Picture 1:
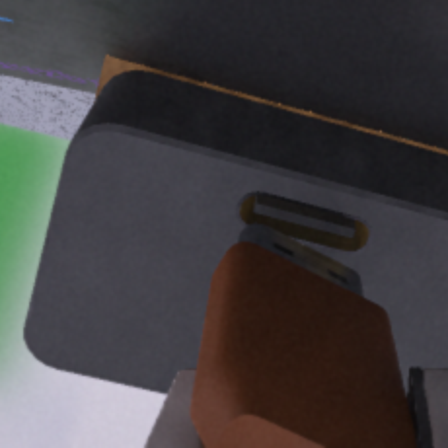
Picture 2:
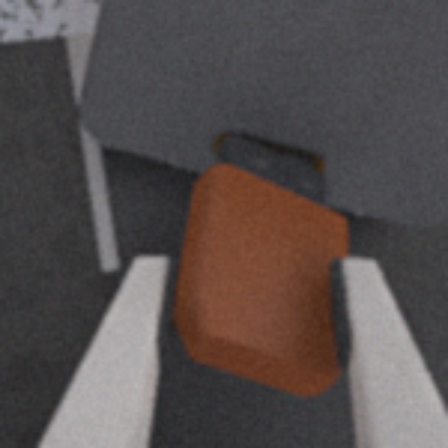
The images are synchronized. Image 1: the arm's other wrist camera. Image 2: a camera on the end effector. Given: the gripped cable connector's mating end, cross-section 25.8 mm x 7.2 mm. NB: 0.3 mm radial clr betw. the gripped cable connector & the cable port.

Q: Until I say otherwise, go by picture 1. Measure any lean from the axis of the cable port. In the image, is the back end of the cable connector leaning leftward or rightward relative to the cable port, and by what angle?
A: Rightward, 2°
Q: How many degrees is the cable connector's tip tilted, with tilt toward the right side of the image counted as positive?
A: -2°
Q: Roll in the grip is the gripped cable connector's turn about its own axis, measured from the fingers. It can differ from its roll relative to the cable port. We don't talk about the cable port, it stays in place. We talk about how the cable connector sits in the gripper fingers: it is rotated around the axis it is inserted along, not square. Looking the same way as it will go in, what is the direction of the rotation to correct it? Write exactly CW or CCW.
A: CCW
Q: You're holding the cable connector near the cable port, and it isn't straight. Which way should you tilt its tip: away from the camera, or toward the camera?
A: toward
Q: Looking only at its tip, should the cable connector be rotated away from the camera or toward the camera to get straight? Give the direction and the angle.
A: Toward the camera, 7°
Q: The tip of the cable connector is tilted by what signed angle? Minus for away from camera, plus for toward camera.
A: -7°
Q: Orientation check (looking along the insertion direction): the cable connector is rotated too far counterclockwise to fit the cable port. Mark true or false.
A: False
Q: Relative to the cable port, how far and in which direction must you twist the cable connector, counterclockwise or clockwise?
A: Twist it 13° counterclockwise.
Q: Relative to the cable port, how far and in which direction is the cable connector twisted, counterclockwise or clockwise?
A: It's twisted 13° clockwise.
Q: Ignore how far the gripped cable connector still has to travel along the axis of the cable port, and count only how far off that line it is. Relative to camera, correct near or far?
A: Near
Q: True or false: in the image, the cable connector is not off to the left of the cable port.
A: False
